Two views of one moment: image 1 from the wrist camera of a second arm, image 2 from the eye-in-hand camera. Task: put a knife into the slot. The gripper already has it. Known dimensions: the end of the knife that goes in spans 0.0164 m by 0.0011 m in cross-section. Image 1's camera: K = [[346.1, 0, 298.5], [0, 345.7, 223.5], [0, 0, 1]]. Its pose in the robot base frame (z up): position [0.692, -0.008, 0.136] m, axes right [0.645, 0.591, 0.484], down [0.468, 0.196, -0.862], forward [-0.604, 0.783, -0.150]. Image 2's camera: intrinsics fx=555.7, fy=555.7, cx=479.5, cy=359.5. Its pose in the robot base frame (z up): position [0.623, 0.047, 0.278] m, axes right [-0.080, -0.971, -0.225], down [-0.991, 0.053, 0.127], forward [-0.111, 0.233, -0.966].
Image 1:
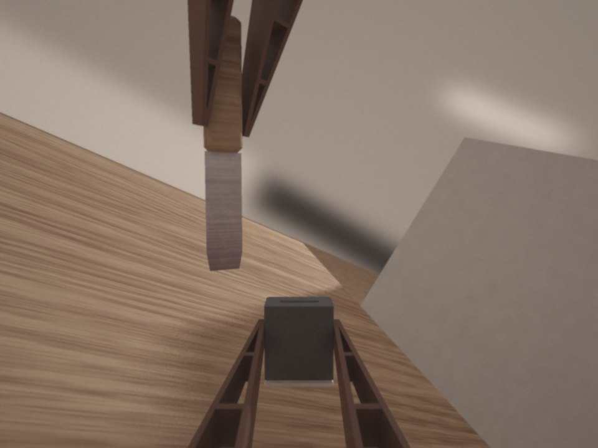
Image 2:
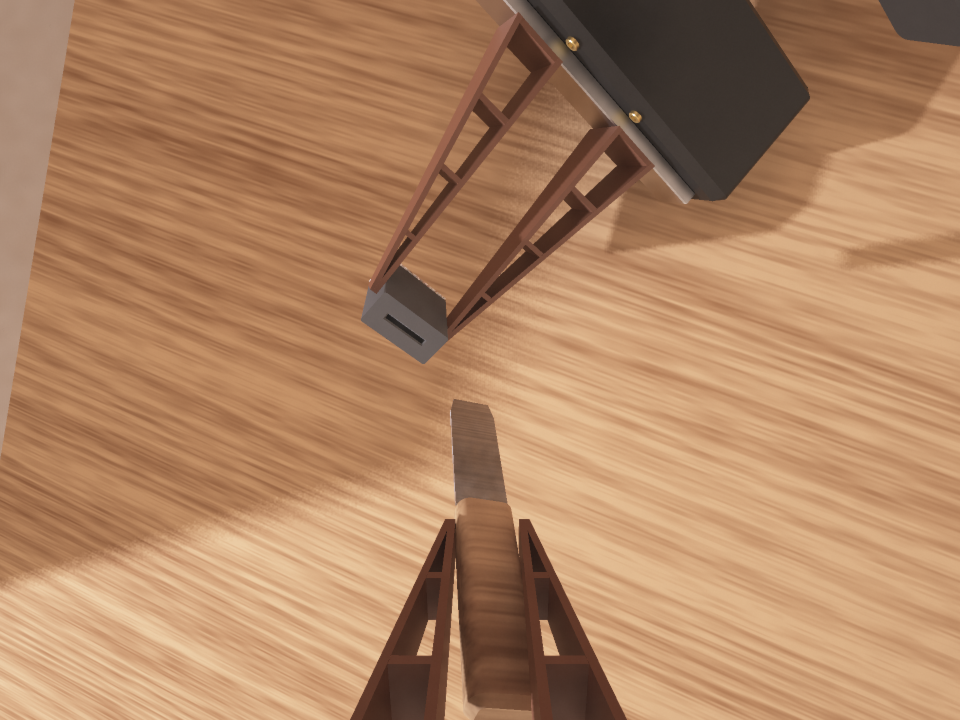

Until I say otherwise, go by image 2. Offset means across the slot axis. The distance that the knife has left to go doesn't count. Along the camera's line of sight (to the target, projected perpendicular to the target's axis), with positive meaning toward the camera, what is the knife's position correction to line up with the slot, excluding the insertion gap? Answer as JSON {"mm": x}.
{"mm": 24.2}
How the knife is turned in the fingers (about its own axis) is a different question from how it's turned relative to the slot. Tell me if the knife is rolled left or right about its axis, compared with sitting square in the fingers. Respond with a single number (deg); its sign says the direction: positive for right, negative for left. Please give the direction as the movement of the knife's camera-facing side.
+16.6
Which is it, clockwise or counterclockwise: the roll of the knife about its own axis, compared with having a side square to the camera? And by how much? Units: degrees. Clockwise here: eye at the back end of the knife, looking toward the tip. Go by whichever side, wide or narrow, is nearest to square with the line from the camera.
clockwise, 20.5°
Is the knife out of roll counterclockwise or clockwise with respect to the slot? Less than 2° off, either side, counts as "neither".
counterclockwise
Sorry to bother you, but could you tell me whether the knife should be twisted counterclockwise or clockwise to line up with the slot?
Clockwise
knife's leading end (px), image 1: (224, 269)
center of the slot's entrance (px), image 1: (298, 301)
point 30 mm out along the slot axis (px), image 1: (298, 235)
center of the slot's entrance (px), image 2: (405, 329)
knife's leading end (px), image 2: (470, 402)
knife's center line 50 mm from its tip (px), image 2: (481, 499)
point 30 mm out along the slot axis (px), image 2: (401, 373)
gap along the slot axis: 14.1 mm
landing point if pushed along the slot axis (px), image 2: (468, 381)
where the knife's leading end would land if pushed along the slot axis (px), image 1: (225, 300)
